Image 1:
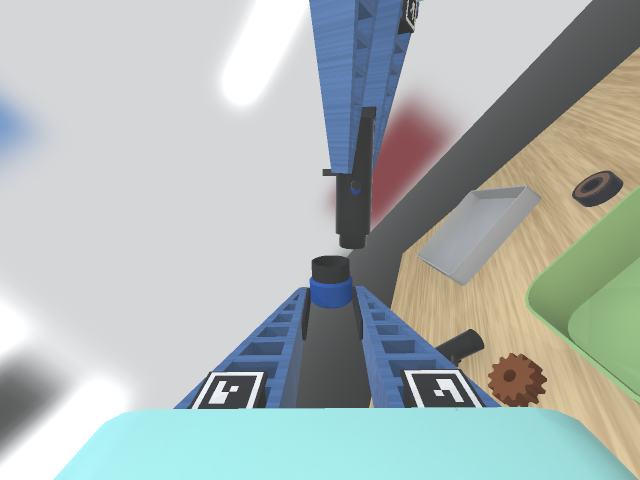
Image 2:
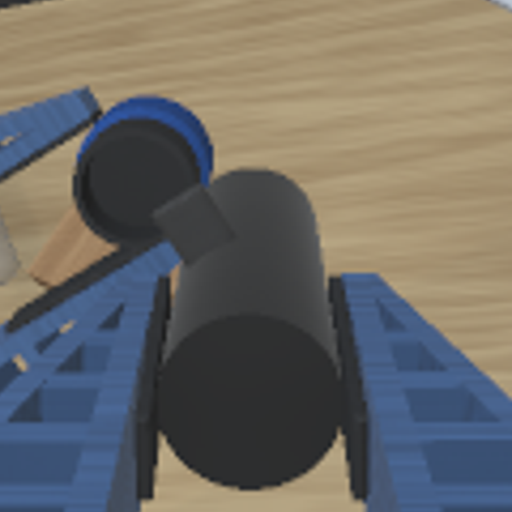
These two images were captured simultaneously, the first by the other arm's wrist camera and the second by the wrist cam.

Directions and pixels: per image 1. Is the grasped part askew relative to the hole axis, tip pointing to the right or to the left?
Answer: Left

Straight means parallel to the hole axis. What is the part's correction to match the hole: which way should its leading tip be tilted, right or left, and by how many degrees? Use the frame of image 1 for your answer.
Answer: Right, 2 degrees

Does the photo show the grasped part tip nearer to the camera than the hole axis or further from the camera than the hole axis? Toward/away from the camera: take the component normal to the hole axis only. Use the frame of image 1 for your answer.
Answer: Further

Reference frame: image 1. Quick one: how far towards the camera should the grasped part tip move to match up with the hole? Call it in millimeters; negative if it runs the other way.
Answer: +17

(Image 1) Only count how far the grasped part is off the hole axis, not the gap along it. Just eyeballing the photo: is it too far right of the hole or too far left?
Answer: It's too far right.

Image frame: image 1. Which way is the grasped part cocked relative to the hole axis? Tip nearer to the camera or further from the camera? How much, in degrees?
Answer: 1° nearer

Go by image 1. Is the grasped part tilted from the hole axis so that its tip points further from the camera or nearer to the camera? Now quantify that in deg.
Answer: 1° nearer
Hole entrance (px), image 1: [330, 261]
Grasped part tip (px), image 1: [352, 246]
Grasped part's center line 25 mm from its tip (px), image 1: [353, 205]
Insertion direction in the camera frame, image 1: [0.03, 0.97, 0.25]
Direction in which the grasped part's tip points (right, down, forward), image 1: [0.01, 0.97, 0.23]
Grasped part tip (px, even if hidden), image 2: [252, 215]
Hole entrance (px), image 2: [133, 189]
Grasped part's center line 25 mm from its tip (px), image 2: [252, 263]
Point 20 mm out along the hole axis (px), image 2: [116, 222]
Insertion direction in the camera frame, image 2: [0.07, -0.18, 0.98]
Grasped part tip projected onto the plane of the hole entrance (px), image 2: [253, 208]
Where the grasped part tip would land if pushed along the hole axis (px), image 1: [352, 252]
